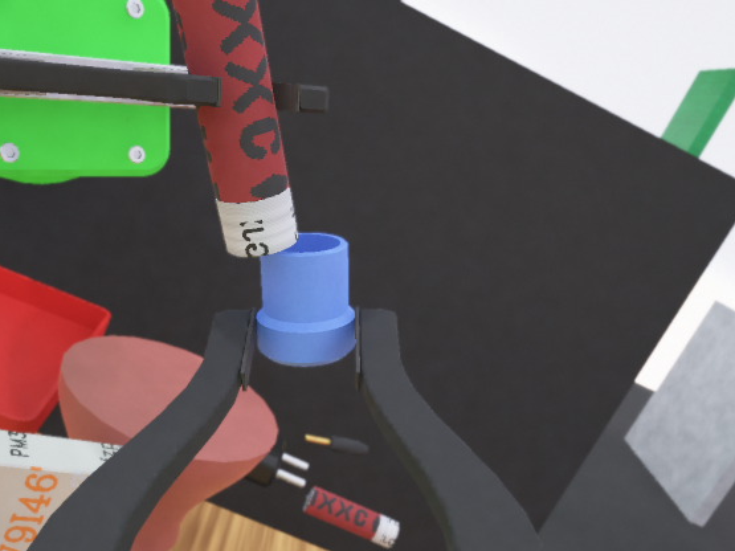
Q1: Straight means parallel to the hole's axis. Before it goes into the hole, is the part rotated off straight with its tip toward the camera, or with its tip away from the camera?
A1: It's rotated with its tip away from the camera.
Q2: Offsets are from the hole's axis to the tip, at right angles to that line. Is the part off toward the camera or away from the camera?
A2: toward the camera
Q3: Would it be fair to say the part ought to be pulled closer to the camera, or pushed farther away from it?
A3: pushed
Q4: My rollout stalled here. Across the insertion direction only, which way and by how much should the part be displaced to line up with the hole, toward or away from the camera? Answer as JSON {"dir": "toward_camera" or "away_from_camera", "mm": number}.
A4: {"dir": "away_from_camera", "mm": 4.7}
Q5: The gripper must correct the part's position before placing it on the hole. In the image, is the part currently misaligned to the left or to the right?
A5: To the left
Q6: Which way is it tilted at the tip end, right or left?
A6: right
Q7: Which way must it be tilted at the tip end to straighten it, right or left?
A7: left
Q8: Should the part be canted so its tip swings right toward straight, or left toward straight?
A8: Left
